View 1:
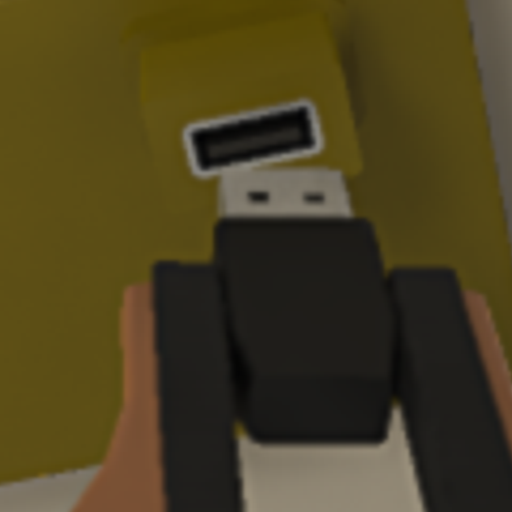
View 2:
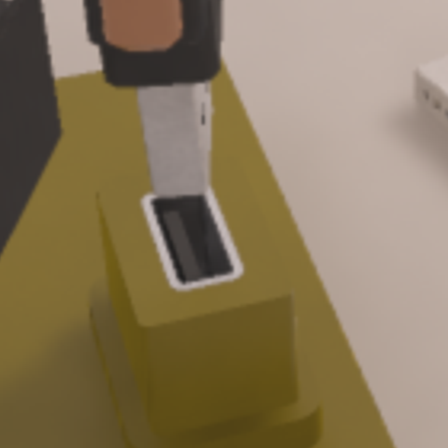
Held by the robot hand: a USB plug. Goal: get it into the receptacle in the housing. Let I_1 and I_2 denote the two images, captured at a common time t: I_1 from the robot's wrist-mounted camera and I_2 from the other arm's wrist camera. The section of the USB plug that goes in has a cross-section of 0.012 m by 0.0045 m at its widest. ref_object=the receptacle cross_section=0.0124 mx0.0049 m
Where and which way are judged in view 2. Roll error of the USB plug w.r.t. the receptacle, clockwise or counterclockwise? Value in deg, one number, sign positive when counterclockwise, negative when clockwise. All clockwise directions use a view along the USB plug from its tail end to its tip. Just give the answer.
-14.9
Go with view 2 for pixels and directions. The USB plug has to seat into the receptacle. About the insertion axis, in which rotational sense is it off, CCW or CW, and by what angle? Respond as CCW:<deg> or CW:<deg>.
CW:14.9
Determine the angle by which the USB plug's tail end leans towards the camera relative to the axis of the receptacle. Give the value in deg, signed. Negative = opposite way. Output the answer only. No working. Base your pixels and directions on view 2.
0.5
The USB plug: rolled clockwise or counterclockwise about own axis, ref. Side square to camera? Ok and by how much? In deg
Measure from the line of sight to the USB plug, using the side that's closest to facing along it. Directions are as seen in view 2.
Clockwise, 7.1°
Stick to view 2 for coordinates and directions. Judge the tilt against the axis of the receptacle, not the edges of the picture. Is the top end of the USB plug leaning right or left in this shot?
Left.
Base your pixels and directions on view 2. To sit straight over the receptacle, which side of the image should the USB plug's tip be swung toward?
Left
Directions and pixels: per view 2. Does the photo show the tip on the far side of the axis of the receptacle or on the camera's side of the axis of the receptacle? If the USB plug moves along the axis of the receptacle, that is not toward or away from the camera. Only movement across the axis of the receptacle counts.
Camera's side
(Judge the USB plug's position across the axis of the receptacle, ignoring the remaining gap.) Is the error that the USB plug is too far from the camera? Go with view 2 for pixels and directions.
No
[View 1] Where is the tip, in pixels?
(279, 187)
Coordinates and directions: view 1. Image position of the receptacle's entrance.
(253, 139)
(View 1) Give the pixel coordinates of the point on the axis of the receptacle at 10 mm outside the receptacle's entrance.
(260, 185)
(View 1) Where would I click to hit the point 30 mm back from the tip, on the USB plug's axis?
(312, 369)
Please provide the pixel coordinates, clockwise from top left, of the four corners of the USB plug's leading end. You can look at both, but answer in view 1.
(219, 166), (341, 168), (338, 207), (217, 206)
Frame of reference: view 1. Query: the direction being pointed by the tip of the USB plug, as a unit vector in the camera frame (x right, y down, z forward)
[-0.01, -0.43, 0.90]
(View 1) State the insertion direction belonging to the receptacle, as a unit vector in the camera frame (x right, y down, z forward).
[0.00, -0.39, 0.92]
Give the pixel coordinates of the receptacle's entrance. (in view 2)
(191, 235)
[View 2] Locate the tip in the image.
(183, 152)
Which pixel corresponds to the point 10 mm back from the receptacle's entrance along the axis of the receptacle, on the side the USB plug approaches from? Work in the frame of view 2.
(183, 145)
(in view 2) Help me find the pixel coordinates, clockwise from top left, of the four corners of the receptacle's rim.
(149, 199), (202, 188), (235, 273), (179, 285)
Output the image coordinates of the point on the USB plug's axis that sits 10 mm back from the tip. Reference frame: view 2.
(169, 56)
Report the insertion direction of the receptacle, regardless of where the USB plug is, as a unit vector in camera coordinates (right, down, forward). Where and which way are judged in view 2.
[-0.05, 0.81, 0.58]
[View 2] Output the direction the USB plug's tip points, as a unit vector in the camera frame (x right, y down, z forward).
[-0.01, 0.80, 0.60]
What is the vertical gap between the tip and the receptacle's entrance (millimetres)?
10.6 mm
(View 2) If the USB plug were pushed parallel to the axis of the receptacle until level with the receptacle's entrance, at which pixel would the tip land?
(192, 248)
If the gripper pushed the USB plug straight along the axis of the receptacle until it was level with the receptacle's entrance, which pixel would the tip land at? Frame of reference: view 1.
(270, 138)
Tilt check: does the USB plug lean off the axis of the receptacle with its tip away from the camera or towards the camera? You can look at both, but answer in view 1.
Towards
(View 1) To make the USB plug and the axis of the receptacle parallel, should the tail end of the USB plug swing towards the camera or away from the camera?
Towards
